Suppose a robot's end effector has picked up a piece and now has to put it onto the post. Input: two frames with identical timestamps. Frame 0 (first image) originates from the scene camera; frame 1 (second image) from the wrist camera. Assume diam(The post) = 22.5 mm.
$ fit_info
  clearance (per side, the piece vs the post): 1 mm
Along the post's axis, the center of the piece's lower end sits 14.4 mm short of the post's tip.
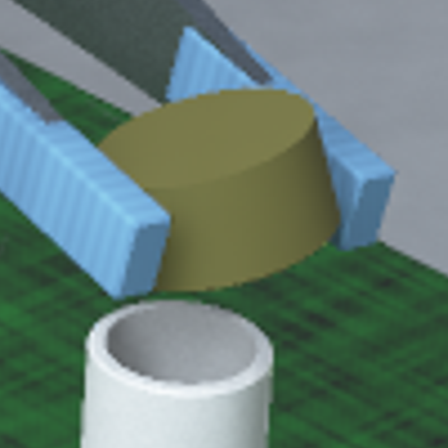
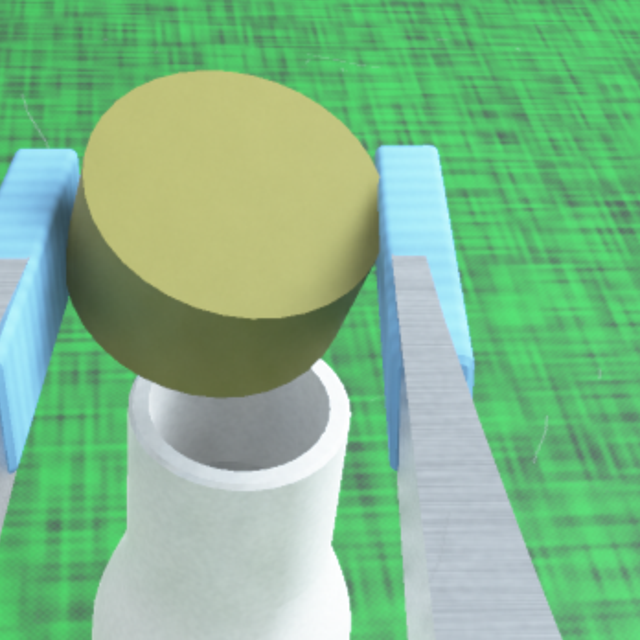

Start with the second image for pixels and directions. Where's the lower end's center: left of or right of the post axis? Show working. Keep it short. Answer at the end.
Lower end at (207, 273), post at (240, 402)
Gap along the axis ≈ 14.4 mm
Pushed straight on, it lands at (201, 380)
Its miss has a component of 40.1 px left
Scale that way ≈ 9.81 px/mm
Offset = 40.1 / 9.81 = 4.1 mm
Final answer: left

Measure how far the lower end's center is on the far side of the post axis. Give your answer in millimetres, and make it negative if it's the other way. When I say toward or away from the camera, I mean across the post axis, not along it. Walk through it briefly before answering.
The second image: lower end at (207, 273), post at (240, 402)
The first image: lower end at (229, 241), post at (180, 345)
Let g be the gap along the axis, d the offset away from the second image's camera, and s the offset to the right in the second image
s ≈ -4.1 mm
In the second image it looks 12.1 mm out along the axis: 0.71 g + 0.71 d + 0.01 s = 12.1
In the first image it looks 12.8 mm out along the axis: 0.87 g - 0.38 d - 0.33 s = 12.8
Solving: g = 14.4 mm, d = 2.7 mm
Final answer: 2.7

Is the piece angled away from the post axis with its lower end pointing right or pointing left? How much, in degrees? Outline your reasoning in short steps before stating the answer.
Lower end at (207, 273)
10 mm back along its center line: (229, 211)
If it were straight, that would be at (212, 189)
The difference has a component of 19.2 px right
At about 10.97 px/mm, that's 19.2 / 10.97 = 1.8 mm
Its top leans asin(1.8 / 10) = 10° that way, so its lower end points left
Final answer: 10 degrees left

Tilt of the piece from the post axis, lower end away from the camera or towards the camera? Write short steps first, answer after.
If it were straight, the piece would be seen about 50° from end-on
It's seen about 36° from end-on
Its top leans 50 - 36 = 14° towards the camera, so its lower end points away from the camera
Final answer: away
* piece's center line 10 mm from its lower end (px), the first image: (209, 165)
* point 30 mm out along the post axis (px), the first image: (196, 124)
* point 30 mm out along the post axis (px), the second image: (259, 160)
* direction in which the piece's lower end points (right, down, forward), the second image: [-0.26, 0.59, 0.76]
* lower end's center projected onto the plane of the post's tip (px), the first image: (221, 346)

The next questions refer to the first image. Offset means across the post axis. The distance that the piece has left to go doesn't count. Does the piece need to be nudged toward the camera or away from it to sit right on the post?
Toward it

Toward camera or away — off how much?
0.6 mm away from the camera.

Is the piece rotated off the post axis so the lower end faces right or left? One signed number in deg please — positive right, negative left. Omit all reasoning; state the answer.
17

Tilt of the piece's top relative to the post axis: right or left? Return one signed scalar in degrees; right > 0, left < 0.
-17
